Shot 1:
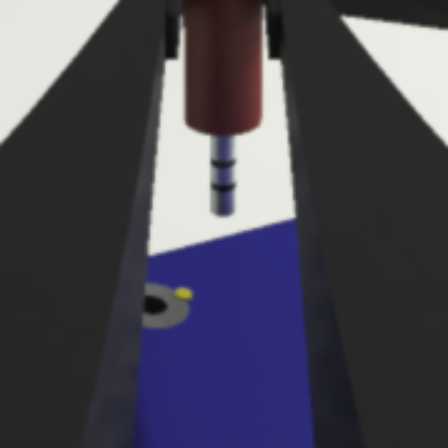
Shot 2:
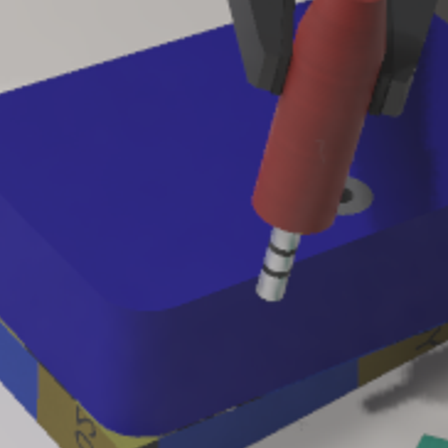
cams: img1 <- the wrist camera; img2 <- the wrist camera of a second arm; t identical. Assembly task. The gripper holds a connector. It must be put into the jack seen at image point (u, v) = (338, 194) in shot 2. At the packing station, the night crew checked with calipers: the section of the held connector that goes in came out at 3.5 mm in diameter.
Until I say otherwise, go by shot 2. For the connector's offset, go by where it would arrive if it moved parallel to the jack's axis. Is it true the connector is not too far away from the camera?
Yes
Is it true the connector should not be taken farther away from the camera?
No
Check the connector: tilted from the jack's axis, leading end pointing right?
no
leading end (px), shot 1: (223, 213)
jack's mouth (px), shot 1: (150, 305)
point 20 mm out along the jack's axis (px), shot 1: (173, 154)
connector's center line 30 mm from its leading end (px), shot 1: (223, 6)
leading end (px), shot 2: (269, 295)
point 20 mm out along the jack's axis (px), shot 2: (353, 68)
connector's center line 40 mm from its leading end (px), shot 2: (344, 29)
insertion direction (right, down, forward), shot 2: [-0.08, 0.74, 0.67]
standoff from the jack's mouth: 0.3 mm
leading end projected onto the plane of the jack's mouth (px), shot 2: (268, 297)
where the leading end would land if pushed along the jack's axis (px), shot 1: (222, 216)
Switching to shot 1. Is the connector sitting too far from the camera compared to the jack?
Yes
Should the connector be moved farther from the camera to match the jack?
No
